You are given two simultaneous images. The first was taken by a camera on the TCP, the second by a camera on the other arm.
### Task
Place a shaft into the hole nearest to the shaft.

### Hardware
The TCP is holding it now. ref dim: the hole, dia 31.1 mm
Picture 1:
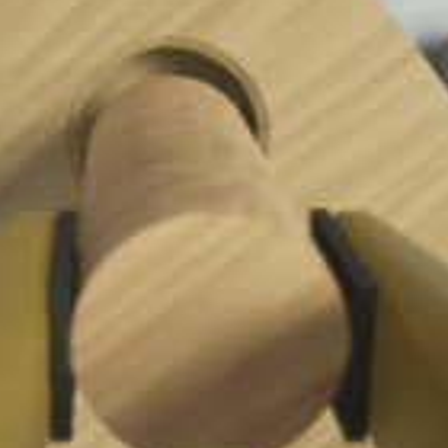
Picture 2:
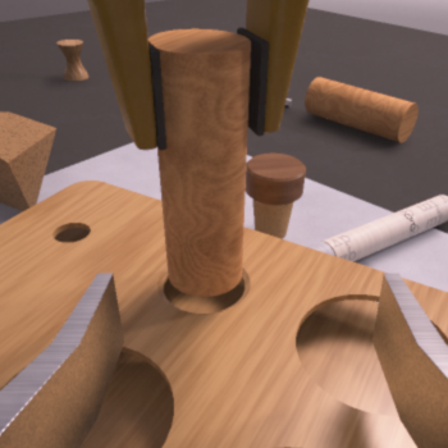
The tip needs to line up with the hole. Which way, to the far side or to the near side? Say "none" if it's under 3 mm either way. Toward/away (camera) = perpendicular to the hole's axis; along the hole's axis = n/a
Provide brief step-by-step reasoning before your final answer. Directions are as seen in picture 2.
Picture 2: tip at (205, 272), hole at (204, 282)
Picture 1: tip at (169, 157), hole at (167, 138)
Let g be the gap along the axis, d the offset away from picture 2's camera, and s the offset to the right in picture 2
s ≈ 0.5 mm
In picture 2 it looks 3.8 mm out along the axis: 0.77 g + 0.64 d = 3.8
In picture 1 it looks 3.0 mm out along the axis: 0.22 g - 0.83 d + 0.51 s = 3.0
Solving: g = 6.3 mm, d = -1.6 mm
Answer: none
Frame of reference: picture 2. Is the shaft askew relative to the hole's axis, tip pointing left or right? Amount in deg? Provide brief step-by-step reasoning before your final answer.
Tip at (205, 272)
50 mm back along its center line: (202, 143)
If it were straight, that would be at (202, 143)
The difference has a component of 0.2 px right
At about 3.31 px/mm, that's 0.2 / 3.31 = 0.1 mm
Its back end leans asin(0.1 / 50) = 0° that way
Answer: 0 degrees
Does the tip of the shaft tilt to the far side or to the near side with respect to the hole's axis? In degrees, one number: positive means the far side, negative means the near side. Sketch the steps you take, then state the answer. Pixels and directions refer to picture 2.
Tip at (205, 272)
50 mm back along its center line: (202, 143)
If it were straight, that would be at (202, 143)
The difference has a component of 0.0 px to the near side
At about 1.37 px/mm, that's 0.0 / 1.37 = 0.0 mm
Its back end leans asin(0.0 / 50) = 0° that way
Answer: 0
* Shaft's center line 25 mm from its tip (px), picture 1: (177, 197)
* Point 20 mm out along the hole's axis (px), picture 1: (173, 167)
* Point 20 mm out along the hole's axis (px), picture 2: (203, 239)
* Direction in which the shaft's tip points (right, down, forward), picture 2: [-0.04, 0.78, 0.62]
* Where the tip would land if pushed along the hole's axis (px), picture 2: (205, 285)
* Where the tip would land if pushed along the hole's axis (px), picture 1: (167, 148)
